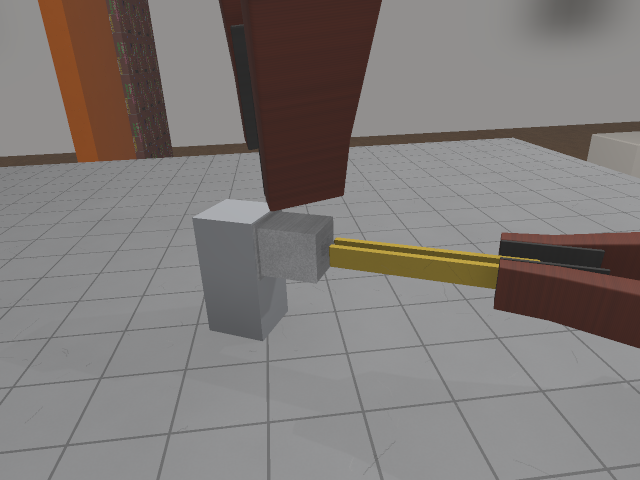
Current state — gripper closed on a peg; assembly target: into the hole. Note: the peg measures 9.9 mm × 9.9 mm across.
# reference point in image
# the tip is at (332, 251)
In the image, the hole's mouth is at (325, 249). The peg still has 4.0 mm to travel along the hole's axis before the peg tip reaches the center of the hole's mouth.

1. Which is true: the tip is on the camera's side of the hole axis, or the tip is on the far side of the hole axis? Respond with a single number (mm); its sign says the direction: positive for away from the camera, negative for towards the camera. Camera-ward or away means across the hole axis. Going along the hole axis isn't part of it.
-1

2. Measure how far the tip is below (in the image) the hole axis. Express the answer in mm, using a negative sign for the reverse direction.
1

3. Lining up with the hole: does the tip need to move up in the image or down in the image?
up

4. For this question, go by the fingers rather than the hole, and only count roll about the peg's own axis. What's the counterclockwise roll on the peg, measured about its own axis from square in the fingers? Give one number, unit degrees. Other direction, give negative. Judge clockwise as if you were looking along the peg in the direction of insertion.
-7

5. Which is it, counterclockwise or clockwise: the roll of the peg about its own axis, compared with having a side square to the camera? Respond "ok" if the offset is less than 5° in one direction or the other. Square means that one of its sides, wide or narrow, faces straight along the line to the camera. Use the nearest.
counterclockwise

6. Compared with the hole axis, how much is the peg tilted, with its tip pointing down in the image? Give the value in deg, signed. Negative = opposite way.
0
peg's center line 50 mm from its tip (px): (446, 265)
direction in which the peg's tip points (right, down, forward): [-0.93, -0.11, 0.34]
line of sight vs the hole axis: 71°
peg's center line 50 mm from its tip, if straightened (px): (446, 265)
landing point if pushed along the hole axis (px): (324, 250)
